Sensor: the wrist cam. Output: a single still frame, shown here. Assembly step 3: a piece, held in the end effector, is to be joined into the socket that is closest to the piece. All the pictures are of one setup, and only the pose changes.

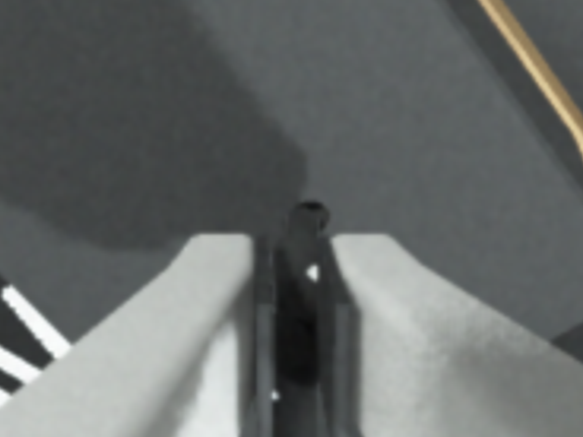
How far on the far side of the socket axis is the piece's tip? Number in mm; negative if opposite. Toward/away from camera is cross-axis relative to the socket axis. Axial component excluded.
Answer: -0.8
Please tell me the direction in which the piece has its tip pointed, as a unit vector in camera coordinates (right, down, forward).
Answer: [0.06, -0.51, 0.86]

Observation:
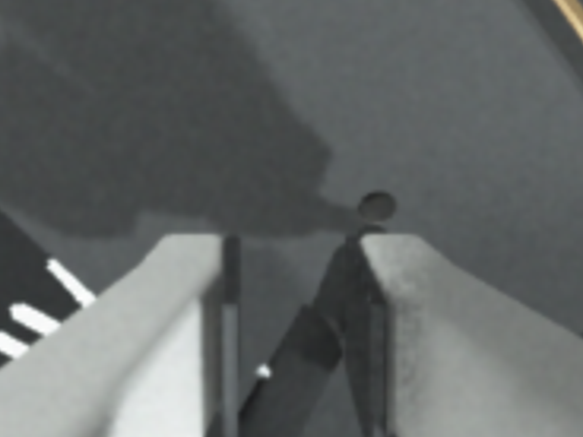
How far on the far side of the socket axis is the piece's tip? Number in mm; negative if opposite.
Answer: 2.2
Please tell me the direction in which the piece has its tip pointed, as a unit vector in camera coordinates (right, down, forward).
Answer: [0.33, -0.40, 0.86]

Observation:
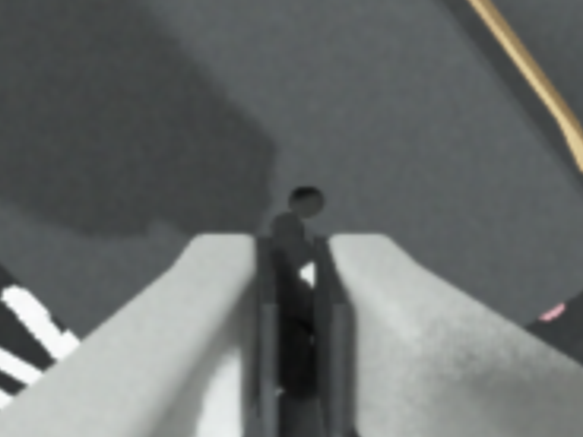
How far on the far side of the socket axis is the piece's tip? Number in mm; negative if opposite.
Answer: -1.0
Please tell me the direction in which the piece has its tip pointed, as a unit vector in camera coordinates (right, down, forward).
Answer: [0.00, -0.48, 0.88]

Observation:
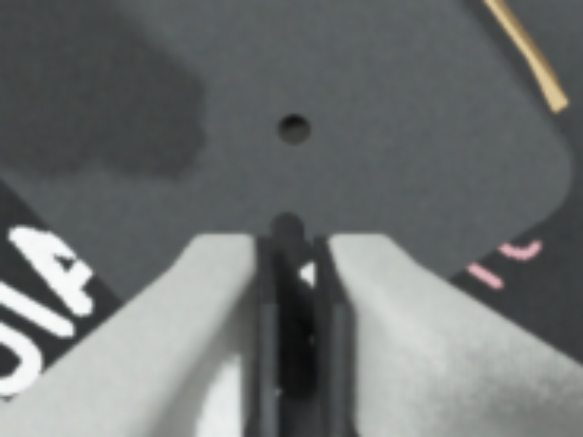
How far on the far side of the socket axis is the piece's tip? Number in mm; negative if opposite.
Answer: 1.2
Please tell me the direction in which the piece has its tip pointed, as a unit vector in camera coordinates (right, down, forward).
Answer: [0.00, -0.48, 0.88]
